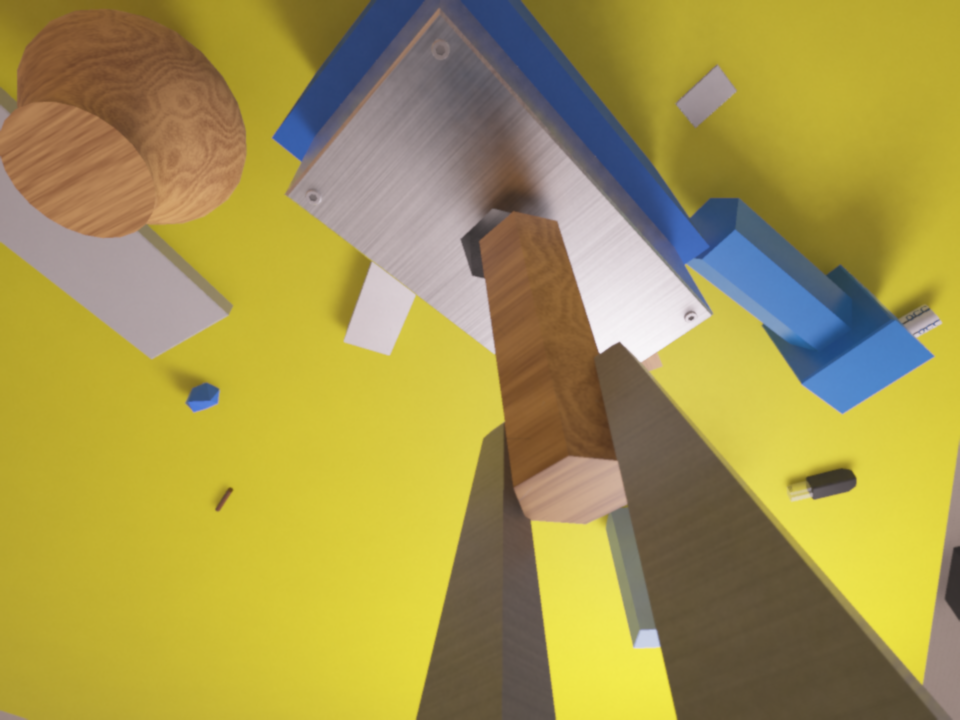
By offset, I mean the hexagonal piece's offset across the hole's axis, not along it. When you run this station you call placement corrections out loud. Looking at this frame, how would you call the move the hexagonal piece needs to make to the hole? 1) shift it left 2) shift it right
1
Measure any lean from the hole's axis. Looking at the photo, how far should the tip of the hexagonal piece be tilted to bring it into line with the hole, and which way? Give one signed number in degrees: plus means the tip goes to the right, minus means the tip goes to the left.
2°
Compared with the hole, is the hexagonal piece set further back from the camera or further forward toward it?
Further forward
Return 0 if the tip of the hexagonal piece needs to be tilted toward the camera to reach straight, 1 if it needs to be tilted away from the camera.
1
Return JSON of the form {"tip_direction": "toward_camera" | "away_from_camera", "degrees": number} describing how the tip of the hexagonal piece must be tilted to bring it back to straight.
{"tip_direction": "away_from_camera", "degrees": 5}
